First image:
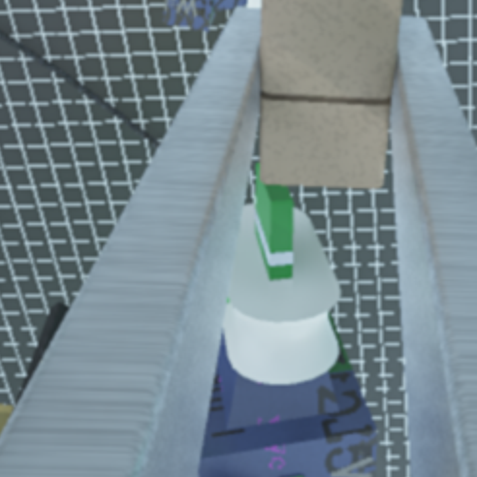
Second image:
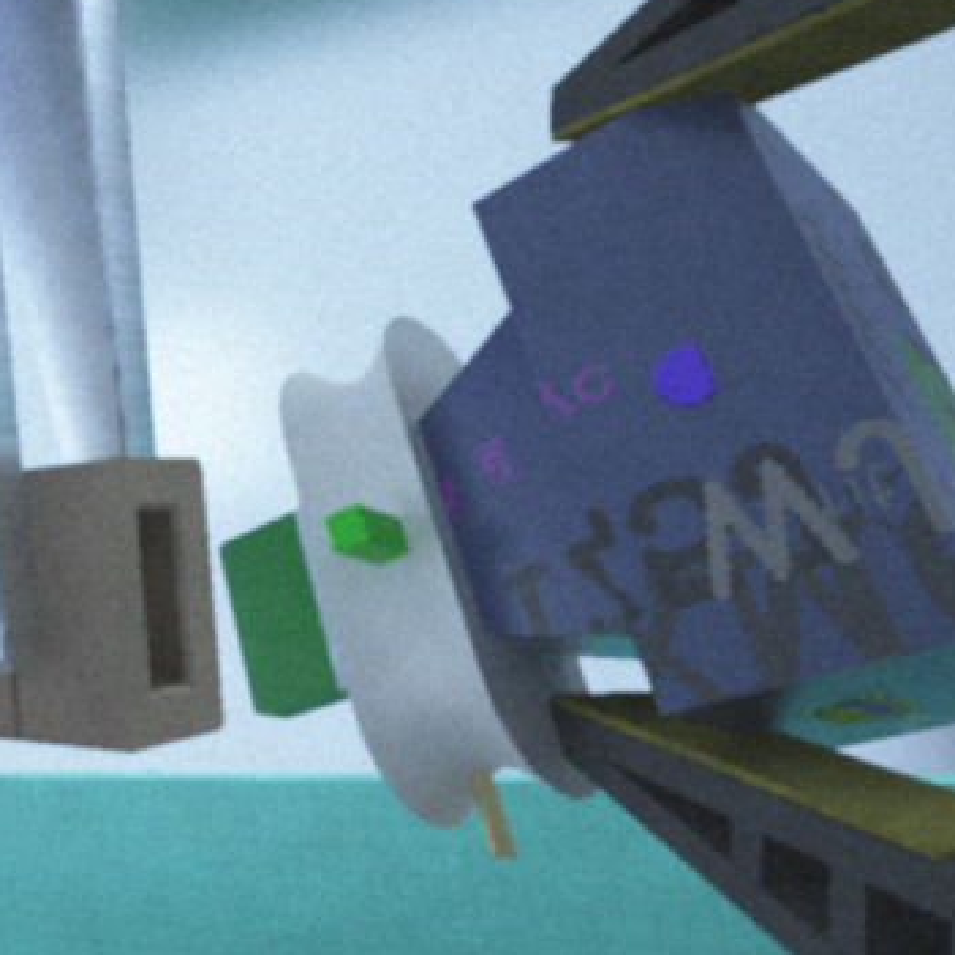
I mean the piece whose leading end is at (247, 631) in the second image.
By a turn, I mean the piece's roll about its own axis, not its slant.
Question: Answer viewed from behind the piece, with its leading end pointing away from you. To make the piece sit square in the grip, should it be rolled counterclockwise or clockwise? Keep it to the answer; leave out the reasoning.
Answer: Counterclockwise
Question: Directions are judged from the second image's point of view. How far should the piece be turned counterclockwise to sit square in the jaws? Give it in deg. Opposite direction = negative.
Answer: 16
